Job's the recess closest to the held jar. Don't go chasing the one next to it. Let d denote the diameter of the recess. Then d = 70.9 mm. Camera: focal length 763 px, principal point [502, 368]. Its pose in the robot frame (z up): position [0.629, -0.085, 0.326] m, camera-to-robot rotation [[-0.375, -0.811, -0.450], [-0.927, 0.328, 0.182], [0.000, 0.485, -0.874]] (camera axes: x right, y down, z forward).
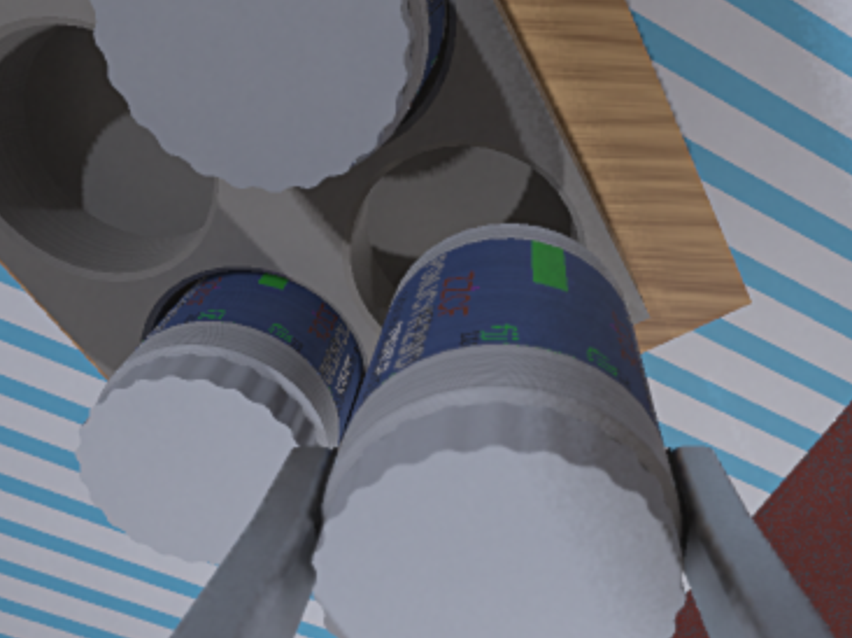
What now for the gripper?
Move the held jar 13.7 mm left and 6.2 mm toward the camera. Then push it straight in.

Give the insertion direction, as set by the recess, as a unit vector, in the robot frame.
[0.00, 0.00, -1.00]

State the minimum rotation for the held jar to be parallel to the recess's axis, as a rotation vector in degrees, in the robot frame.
[2, 1, 0]

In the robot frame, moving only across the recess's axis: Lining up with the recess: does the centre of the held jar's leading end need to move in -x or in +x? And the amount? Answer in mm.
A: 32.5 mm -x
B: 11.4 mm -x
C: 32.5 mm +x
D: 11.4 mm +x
D

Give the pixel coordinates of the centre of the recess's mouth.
[464, 264]

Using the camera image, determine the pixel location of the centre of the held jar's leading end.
[509, 336]

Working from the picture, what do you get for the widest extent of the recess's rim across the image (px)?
232 px

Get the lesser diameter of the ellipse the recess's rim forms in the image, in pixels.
217 px

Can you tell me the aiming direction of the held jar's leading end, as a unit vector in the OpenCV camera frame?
[0.03, -0.51, 0.86]

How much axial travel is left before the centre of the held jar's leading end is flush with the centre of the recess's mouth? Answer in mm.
35.1 mm

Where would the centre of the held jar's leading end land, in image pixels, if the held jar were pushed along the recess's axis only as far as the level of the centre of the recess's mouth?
[508, 285]

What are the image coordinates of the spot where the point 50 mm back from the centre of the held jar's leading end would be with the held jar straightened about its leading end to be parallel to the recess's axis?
[511, 441]

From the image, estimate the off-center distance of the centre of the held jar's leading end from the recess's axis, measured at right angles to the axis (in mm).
15.0 mm
